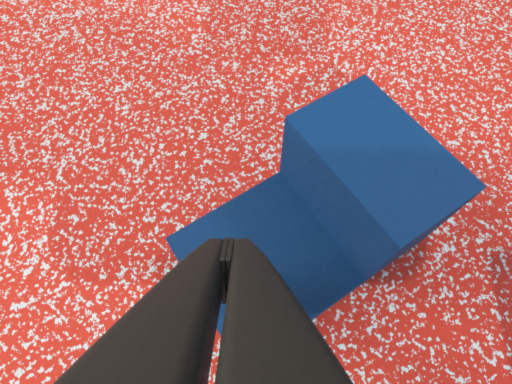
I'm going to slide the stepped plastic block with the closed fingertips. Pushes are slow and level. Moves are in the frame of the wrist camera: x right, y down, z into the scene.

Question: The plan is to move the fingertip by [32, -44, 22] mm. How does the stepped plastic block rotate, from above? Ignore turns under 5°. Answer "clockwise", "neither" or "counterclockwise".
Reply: clockwise

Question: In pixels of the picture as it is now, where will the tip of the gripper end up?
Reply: [311, 141]

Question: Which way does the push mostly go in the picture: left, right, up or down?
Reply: up

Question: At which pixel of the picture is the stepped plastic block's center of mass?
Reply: [331, 208]
